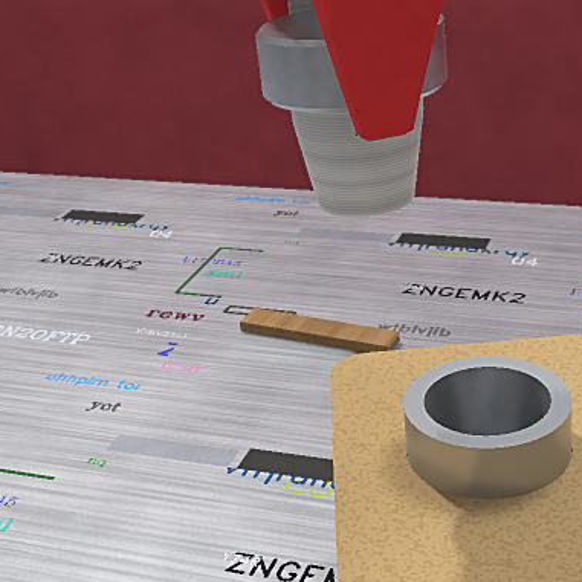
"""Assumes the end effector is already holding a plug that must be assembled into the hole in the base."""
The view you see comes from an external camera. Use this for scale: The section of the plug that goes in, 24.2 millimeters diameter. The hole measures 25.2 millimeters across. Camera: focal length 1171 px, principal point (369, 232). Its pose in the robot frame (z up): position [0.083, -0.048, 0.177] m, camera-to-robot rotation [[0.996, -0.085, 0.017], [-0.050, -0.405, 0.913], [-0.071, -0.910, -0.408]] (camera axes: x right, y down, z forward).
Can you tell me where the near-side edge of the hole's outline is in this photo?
(492, 435)
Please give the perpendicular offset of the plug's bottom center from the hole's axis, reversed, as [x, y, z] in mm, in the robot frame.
[20.6, -7.7, 0.0]
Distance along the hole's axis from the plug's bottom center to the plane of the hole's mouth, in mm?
41.7 mm
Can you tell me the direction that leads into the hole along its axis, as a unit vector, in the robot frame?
[0.00, 0.00, -1.00]
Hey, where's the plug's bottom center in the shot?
(366, 199)
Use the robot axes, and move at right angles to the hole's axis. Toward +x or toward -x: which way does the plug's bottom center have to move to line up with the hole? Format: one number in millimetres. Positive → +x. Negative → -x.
20.6
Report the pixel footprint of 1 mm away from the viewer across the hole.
2.8
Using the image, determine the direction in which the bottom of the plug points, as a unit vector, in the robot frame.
[0.02, -0.06, -1.00]
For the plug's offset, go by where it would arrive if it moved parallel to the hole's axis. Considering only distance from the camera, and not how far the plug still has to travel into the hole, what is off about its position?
It is too far from the camera
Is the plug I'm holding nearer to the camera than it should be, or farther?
It's farther than it should be.
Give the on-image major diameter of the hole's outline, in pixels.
127 px
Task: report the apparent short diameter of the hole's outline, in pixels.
69 px
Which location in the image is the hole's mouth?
(487, 399)
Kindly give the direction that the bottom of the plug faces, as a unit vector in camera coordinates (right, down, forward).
[0.09, 0.93, 0.36]
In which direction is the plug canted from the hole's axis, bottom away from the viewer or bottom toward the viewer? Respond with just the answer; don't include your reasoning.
Toward
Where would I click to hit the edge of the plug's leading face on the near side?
(365, 216)
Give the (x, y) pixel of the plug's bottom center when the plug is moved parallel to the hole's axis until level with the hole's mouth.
(381, 388)
